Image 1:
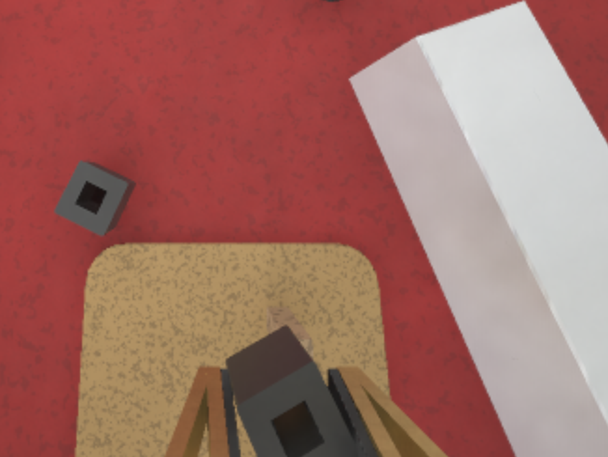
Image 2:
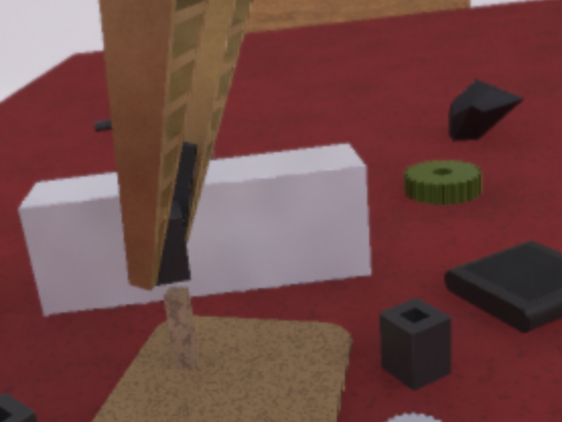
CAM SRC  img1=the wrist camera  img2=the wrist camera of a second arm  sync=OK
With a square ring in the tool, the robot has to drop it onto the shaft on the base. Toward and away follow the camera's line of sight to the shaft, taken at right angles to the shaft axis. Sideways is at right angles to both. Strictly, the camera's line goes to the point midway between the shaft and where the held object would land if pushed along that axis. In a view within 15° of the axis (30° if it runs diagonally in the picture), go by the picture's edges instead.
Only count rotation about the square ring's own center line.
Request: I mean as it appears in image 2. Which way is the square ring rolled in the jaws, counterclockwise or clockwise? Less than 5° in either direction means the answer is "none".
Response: Counterclockwise
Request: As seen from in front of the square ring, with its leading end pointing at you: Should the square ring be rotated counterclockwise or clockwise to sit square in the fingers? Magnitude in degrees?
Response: Counterclockwise, 25.9°
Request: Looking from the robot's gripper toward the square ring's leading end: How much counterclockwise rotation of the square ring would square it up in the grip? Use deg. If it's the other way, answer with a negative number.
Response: -25.9
